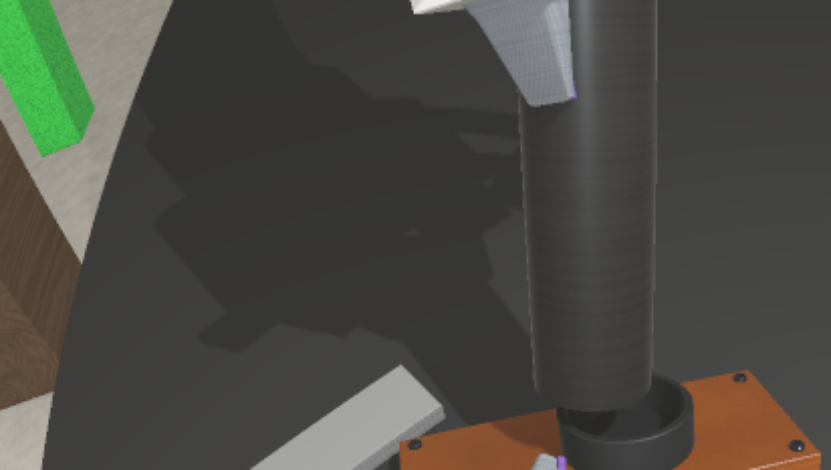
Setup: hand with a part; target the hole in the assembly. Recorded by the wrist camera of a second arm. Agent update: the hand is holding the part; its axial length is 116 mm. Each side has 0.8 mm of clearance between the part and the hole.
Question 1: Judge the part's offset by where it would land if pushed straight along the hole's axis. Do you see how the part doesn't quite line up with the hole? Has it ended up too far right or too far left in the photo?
It's ended up too far left.
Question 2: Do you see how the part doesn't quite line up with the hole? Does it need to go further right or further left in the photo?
It needs to go further right.
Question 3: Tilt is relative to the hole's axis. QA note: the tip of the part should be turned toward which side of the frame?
Right
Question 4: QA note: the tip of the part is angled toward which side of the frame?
Left
